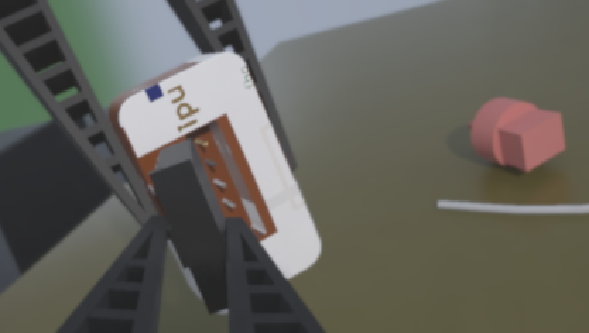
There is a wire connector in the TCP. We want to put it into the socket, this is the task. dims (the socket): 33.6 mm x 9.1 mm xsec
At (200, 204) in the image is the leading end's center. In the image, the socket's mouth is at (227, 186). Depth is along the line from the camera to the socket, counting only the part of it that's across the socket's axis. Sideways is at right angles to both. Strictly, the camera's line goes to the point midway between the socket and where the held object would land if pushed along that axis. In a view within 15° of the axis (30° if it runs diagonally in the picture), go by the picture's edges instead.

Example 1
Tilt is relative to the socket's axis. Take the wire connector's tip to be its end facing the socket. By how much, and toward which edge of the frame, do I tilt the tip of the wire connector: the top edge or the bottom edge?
15° toward the bottom edge

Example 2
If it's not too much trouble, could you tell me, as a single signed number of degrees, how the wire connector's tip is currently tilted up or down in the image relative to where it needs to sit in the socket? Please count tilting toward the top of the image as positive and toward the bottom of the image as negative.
+15°

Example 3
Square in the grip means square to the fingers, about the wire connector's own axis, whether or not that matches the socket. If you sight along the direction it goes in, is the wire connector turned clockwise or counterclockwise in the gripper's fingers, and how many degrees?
Counterclockwise, 23 degrees

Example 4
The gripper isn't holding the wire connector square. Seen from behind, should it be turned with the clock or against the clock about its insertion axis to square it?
It should be turned with the clock.

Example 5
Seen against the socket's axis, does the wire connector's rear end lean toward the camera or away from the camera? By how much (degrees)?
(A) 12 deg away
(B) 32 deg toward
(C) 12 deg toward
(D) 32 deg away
C

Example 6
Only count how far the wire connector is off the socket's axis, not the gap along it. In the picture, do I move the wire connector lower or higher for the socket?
Move it higher in the picture.

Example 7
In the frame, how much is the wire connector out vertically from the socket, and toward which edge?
7.0 mm, toward the bottom edge

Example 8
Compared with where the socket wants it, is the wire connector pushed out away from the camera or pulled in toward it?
Pulled in

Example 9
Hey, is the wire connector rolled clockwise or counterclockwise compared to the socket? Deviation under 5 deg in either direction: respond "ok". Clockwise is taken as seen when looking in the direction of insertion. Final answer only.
ok

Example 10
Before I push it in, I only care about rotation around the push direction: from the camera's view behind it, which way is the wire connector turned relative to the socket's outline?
Clockwise
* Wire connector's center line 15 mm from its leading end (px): (200, 226)
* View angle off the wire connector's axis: 19 deg
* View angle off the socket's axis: 23 deg
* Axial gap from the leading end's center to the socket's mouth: 2.2 mm
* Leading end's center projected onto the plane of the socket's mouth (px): (197, 203)
